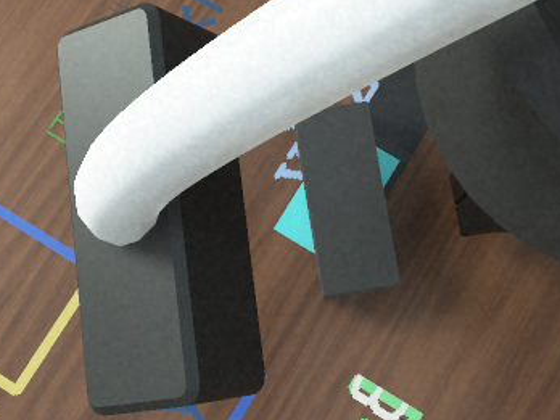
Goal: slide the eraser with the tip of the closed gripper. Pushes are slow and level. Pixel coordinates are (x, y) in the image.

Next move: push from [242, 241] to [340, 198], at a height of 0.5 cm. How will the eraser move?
It slides along with almost no turn.
